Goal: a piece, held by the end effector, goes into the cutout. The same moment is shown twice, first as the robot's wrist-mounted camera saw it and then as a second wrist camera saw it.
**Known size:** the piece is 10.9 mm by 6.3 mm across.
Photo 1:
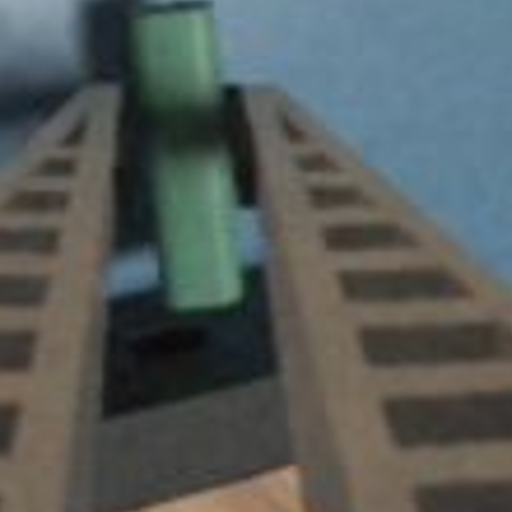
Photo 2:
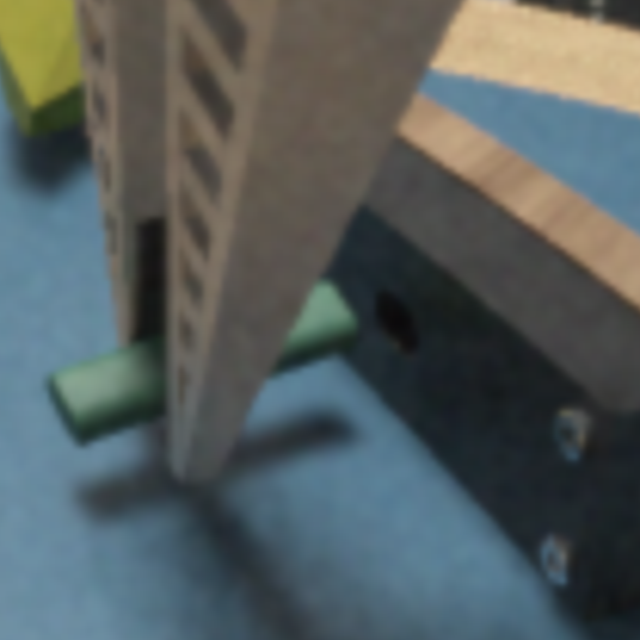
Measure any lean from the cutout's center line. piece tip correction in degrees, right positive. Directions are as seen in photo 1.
-6
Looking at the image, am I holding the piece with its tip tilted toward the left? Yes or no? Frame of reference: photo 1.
No
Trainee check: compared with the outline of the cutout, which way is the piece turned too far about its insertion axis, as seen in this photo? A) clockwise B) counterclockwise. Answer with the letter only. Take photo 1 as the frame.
A
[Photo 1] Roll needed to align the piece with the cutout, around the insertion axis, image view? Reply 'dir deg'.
ccw 23
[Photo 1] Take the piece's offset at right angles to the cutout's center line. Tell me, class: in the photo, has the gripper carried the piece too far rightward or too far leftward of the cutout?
It has carried it too far rightward.
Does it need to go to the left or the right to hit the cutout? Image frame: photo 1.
left
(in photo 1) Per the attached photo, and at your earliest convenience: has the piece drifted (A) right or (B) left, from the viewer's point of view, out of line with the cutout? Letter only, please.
A
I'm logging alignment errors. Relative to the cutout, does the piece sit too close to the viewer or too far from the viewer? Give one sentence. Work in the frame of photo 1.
It sits too far from the viewer.
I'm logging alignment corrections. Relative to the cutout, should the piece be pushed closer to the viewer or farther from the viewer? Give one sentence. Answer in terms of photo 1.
It should be pushed closer to the viewer.
